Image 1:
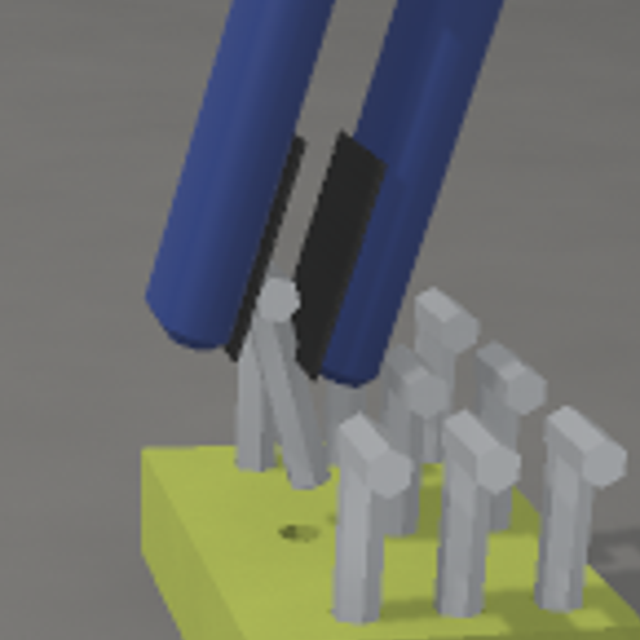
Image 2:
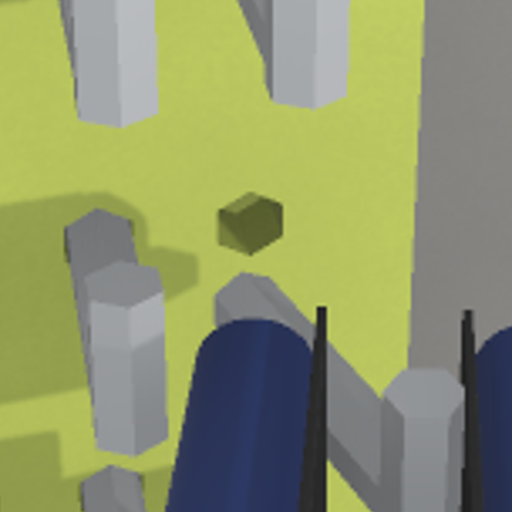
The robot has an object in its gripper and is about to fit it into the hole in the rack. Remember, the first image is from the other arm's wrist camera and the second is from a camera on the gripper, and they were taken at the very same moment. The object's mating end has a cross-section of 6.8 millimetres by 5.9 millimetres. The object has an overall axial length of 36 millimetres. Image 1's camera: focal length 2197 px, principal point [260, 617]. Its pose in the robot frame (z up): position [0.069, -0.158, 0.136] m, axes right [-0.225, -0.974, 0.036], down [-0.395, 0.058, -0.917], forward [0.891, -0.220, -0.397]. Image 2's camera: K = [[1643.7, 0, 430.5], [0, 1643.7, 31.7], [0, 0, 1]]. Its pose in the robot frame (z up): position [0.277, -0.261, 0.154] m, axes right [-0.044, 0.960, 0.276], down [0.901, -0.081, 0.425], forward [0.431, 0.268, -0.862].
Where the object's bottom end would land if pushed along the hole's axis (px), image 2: [228, 261]
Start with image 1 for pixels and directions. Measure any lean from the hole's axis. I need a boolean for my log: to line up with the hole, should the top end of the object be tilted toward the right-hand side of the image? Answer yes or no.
yes
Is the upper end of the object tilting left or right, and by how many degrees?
Left, 16 degrees
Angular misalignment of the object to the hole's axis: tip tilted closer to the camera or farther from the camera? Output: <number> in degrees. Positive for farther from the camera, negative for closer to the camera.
4
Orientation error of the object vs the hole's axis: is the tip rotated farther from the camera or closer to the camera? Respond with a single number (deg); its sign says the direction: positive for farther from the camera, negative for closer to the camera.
4
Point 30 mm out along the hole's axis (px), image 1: [310, 338]
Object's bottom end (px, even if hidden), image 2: [240, 298]
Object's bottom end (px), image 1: [310, 482]
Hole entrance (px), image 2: [250, 224]
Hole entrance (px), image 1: [301, 533]
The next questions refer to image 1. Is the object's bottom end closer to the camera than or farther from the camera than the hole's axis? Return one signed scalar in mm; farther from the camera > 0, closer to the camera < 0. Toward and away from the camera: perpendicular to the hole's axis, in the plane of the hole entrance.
4.5
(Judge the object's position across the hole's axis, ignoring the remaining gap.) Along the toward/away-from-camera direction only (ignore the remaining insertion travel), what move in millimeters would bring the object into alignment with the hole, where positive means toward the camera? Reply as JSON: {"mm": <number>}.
{"mm": 4.5}
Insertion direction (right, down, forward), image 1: [-0.04, 0.92, 0.40]
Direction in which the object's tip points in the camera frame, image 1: [0.24, 0.87, 0.44]
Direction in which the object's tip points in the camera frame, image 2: [-0.54, -0.39, 0.75]
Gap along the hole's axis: 6.5 mm
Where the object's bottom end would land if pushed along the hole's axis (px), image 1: [308, 522]
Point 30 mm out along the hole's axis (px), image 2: [316, 416]
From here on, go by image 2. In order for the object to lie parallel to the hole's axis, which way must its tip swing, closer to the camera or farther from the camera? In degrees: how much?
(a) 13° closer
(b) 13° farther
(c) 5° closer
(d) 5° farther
d
